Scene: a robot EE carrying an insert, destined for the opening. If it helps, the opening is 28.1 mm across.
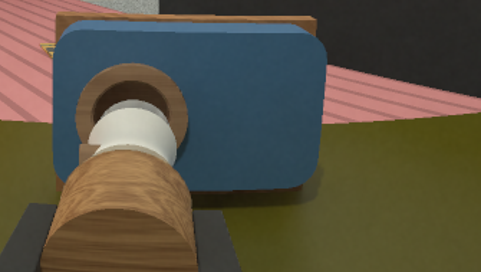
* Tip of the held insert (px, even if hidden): (133, 133)
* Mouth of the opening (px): (131, 119)
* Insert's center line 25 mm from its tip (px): (130, 161)
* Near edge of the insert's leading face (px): (133, 100)
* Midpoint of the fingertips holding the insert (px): (124, 224)
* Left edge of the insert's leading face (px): (98, 133)
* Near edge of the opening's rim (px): (130, 83)
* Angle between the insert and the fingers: 0°
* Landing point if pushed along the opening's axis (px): (133, 120)

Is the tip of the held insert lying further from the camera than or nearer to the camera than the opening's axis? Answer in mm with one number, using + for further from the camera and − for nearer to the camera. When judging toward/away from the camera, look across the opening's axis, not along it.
0.5

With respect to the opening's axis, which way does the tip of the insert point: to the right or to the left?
Right
